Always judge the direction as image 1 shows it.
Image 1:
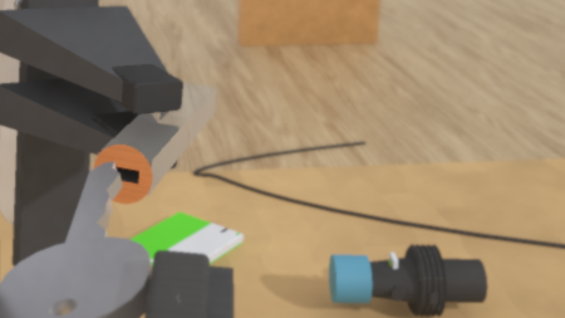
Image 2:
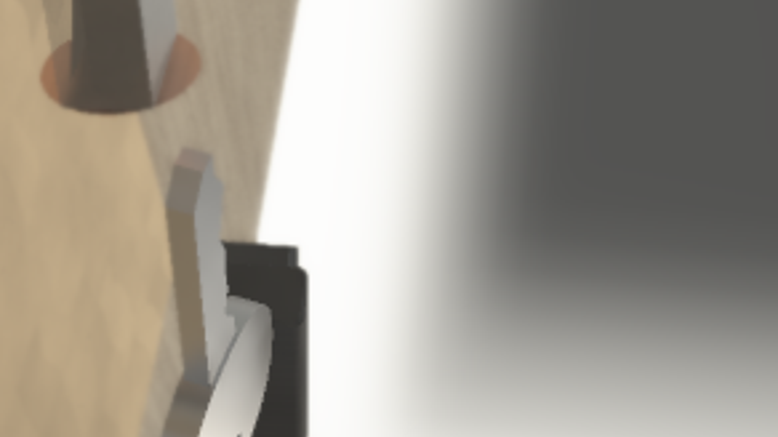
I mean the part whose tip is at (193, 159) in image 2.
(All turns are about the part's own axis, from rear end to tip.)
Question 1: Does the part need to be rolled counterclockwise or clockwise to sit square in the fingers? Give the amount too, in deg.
Clockwise, 15°
